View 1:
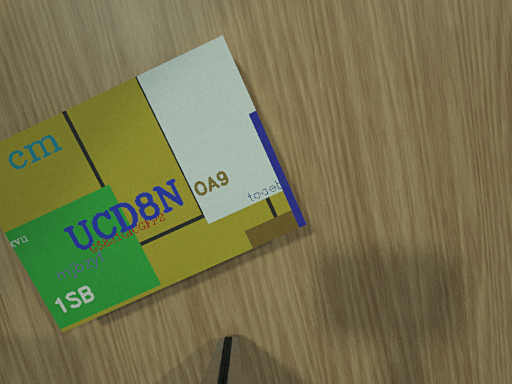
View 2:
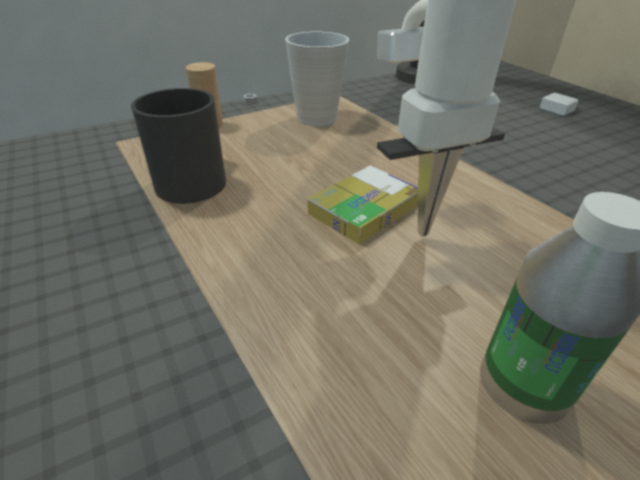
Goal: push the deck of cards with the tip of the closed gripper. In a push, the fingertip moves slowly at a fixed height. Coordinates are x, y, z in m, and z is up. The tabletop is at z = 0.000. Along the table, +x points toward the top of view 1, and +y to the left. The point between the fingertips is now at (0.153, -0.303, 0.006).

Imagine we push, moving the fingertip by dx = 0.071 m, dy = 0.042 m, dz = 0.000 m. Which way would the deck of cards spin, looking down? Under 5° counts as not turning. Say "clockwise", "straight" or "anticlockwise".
clockwise
